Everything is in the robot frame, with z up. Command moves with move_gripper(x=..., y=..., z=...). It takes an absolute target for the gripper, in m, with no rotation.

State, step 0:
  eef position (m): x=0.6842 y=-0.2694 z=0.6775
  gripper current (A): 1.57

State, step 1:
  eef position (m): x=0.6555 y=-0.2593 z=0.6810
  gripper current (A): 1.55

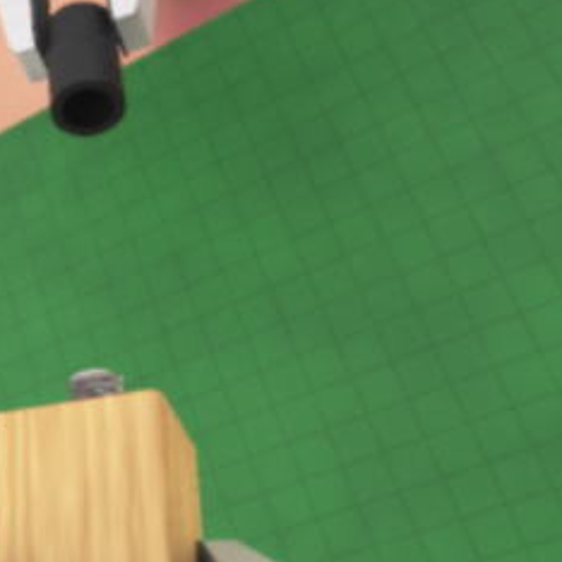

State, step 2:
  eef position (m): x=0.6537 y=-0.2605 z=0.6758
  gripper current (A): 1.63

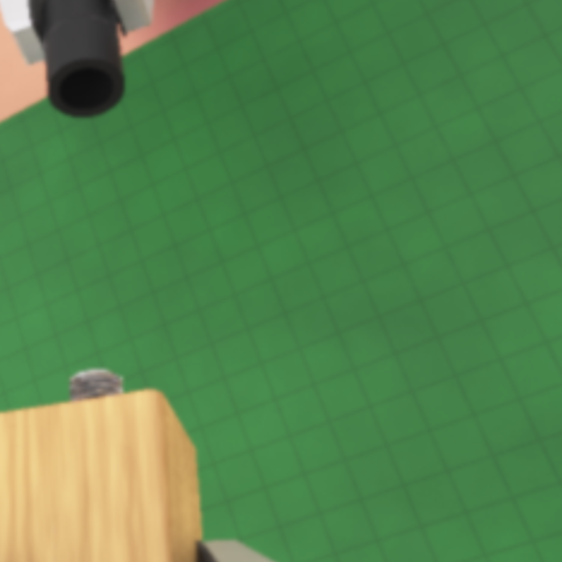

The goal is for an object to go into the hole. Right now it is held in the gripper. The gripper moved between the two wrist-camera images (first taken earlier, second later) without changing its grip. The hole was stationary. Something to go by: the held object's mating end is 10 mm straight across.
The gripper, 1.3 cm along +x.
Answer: move_gripper(x=0.6667, y=-0.2605, z=0.6758)
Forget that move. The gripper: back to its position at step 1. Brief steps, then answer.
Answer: Now at x=0.6537 y=-0.2605 z=0.6758
Move by x=0.0018 y=0.0012 z=0.0052
x: 0.6537 + 0.0018 = 0.6555
y: -0.2605 + 0.0012 = -0.2593
z: 0.6758 + 0.0052 = 0.6810
=> move_gripper(x=0.6555, y=-0.2593, z=0.6810)
